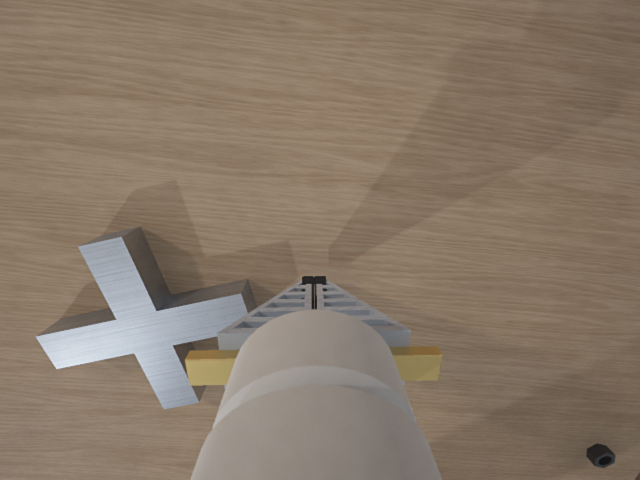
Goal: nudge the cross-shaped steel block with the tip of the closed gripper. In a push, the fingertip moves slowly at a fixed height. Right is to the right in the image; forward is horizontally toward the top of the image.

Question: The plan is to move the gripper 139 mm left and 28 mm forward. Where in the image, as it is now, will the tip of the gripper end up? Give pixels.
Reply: (71, 243)

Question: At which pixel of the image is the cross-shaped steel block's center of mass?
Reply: (153, 323)

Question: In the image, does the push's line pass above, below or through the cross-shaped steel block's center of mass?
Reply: Above it

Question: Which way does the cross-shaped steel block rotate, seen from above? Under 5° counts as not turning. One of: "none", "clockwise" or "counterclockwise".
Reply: counterclockwise
